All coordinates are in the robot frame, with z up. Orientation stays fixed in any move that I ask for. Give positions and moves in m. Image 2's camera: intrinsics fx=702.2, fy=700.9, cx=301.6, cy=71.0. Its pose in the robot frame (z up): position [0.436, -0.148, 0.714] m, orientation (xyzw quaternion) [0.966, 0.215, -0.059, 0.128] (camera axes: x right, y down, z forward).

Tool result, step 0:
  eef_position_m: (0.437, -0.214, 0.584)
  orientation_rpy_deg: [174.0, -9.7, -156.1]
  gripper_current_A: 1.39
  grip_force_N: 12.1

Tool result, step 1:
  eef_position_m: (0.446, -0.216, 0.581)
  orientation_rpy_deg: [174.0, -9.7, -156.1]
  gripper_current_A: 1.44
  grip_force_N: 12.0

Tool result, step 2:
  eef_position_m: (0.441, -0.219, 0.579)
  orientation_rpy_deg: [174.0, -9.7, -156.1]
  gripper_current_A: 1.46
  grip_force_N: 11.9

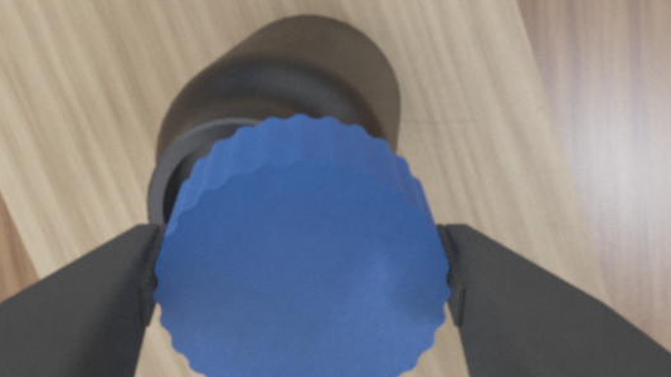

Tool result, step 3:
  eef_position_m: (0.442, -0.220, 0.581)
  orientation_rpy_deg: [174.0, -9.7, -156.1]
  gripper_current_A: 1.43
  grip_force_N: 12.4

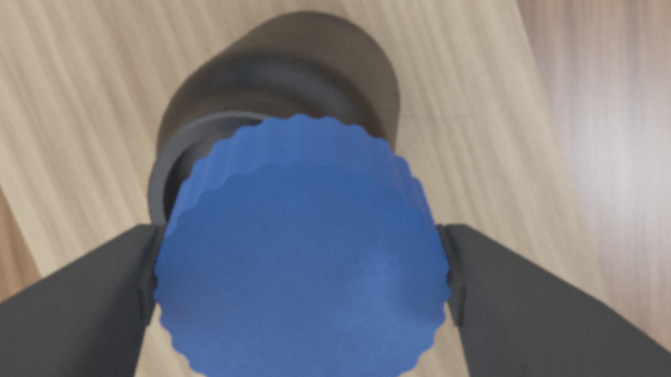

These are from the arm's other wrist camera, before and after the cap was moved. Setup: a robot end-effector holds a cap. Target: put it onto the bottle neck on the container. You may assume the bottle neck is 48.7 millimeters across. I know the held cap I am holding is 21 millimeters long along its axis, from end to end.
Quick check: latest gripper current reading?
1.43 A
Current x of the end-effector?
0.442 m
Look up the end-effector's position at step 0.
(0.437, -0.214, 0.584)
